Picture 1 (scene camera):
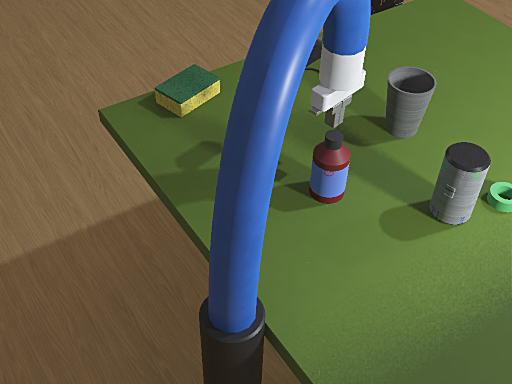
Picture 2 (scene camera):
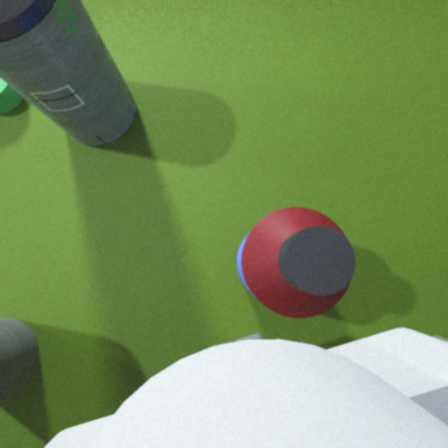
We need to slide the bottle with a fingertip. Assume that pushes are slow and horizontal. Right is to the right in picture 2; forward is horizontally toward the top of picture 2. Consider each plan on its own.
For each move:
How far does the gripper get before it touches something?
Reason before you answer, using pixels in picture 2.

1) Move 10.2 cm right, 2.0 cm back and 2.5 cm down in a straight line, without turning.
Path of the gripper's tip: (240, 363) to (435, 388)
Height above the table: 10.2 cm to 7.7 cm
Nothing is in the way.
Answer: All the way

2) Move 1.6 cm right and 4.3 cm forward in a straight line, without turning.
Path of the gripper's tip: (240, 363) to (273, 264)
Height above the table: 10.2 cm to 10.2 cm
After 3.0 cm, a finger hits the bottle at (281, 272).
Answer: About 3.0 cm

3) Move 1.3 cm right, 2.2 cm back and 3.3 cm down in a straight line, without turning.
Path of the gripper's tip: (240, 363) to (262, 384)
Height above the table: 10.2 cm to 6.8 cm
Nothing is in the way.
Answer: All the way
